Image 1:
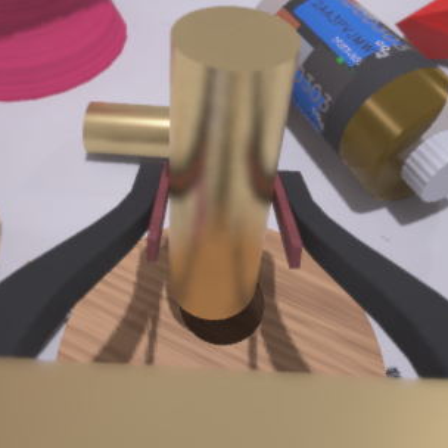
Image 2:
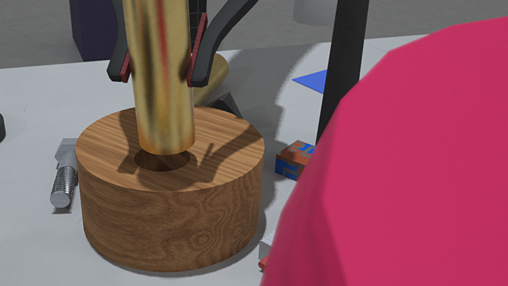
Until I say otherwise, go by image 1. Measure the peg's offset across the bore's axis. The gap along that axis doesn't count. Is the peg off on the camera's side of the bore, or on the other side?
the other side
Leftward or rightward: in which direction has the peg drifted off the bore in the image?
Leftward
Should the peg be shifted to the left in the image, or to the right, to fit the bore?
It should be shifted to the right.
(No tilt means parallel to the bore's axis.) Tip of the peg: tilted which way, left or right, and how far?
2° to the left
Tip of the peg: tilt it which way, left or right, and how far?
2° to the right
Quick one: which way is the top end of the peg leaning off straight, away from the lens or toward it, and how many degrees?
Away from the lens, 6°
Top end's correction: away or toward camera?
toward
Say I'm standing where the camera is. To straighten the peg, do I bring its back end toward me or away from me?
Toward
